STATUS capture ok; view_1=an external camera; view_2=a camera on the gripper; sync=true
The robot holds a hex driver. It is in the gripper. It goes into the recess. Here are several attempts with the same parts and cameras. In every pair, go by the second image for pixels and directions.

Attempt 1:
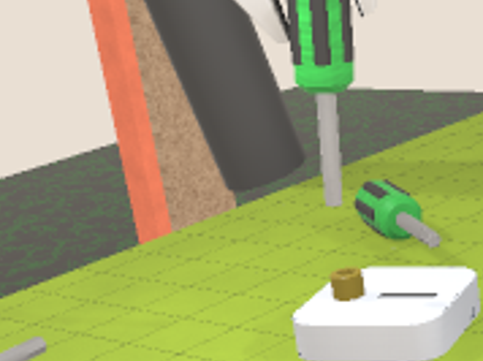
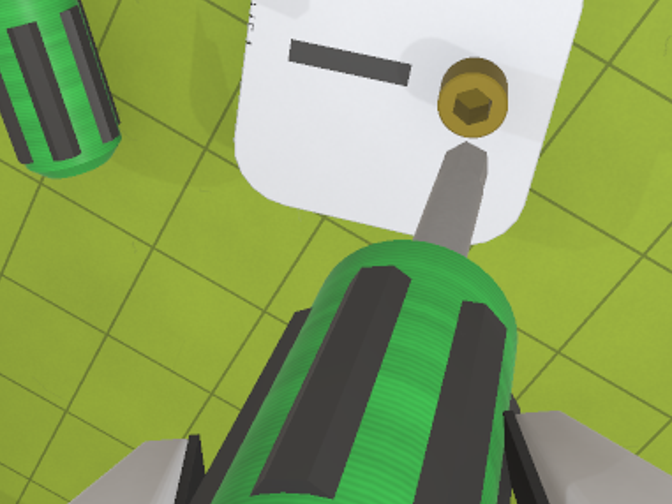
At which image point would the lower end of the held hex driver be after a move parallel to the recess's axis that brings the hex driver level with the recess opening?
[473, 99]
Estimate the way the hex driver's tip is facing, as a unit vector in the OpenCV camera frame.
[0.28, -0.39, 0.88]

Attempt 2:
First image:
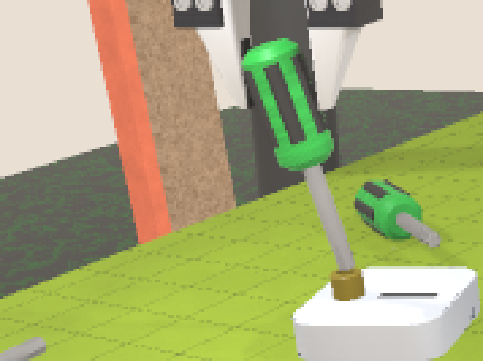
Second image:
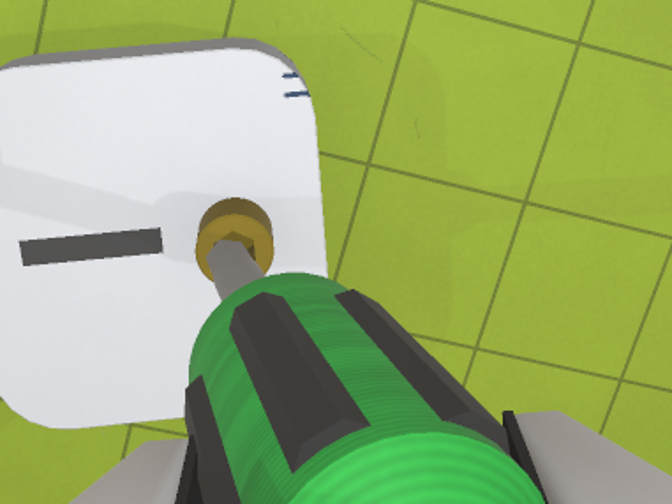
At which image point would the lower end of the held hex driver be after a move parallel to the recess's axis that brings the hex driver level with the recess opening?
[227, 255]
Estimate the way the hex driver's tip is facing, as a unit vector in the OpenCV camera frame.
[-0.23, -0.15, 0.96]

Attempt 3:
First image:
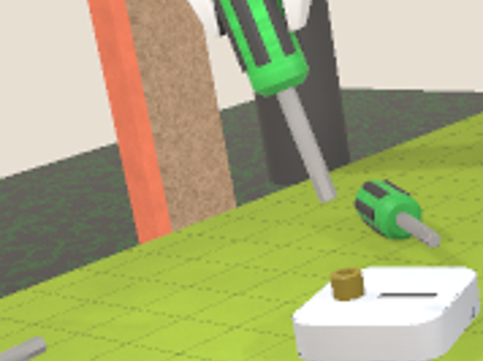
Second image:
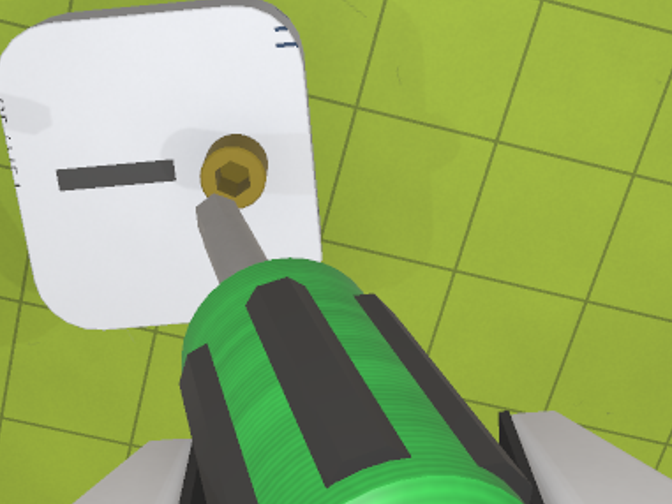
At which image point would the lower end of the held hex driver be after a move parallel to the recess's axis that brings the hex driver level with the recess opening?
[231, 157]
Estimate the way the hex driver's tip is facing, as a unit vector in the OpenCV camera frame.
[-0.25, -0.27, 0.93]
